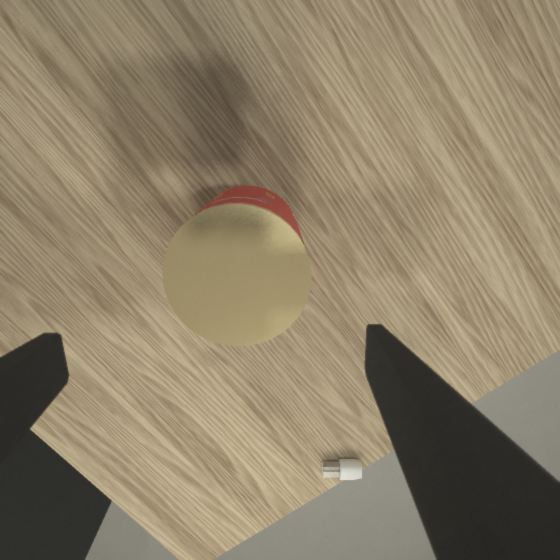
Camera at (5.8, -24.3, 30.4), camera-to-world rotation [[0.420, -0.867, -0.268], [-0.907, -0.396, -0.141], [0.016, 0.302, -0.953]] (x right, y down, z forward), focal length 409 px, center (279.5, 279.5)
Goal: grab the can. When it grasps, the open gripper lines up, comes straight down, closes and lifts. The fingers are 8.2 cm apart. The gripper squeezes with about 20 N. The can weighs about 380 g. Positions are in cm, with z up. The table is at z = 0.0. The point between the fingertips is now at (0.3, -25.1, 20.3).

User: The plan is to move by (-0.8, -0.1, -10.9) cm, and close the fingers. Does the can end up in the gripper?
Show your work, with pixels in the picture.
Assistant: Open fingertips: (162, 270) and (315, 266)
Their height above the table: 9.4 cm
Way in: clear.
The fingers overlap it by 1.6 cm from their tips.
Width at the pads: 7.3 cm
Once gripped, the pads press on it head-on.
Weight: about 380 g
Center of mass: (244, 252), 0.1 cm horizontally from the middle of where it's gripped
The pads can hold that.
Answer: Yes

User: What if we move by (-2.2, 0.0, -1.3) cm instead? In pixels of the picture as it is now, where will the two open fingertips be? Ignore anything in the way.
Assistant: (64, 394) and (323, 387)

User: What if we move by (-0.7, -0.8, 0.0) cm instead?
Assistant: (86, 387) and (378, 379)

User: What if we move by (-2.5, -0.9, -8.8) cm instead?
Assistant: (154, 318) and (318, 314)

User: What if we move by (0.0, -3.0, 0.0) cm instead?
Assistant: (167, 394) and (456, 386)

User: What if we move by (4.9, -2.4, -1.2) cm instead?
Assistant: (221, 221) and (514, 214)

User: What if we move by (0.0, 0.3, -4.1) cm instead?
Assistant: (111, 298) and (333, 292)

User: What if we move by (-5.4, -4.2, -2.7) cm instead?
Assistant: (167, 475) and (379, 469)
